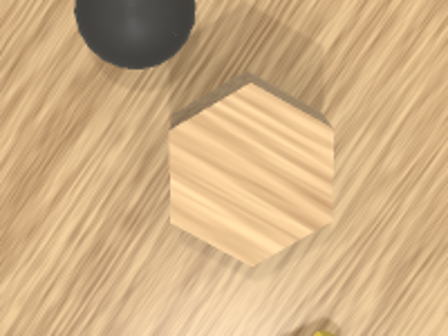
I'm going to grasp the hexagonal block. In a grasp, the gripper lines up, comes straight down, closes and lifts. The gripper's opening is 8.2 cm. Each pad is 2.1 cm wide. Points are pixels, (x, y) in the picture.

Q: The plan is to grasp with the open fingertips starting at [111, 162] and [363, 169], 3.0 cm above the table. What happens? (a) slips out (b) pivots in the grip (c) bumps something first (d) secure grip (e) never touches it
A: d
